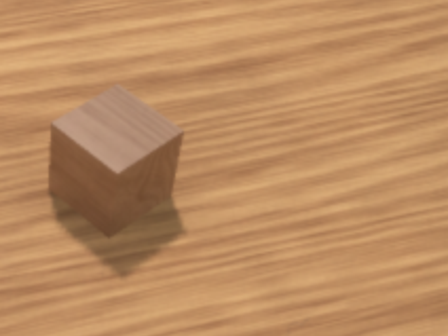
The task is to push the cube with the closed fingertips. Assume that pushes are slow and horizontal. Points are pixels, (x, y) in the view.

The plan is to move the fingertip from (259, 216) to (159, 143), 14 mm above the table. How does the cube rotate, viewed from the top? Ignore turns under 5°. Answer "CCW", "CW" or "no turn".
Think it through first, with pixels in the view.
In the view, it goes mostly left.
The center of mass is at (113, 160). Projected to the push's height, it's at (114, 148).
The push's line passes above the center of mass.
Pushing left, above the center of mass, turns it counterclockwise.
Answer: CCW
